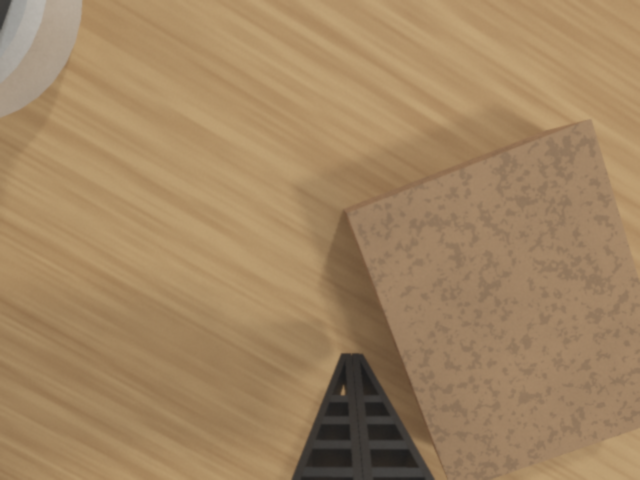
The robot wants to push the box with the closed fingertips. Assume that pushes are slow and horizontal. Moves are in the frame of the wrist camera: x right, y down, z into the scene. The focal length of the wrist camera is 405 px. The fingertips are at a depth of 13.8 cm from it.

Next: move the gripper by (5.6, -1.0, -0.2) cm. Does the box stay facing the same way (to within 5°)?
No.

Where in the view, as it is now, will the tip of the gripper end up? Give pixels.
(517, 338)
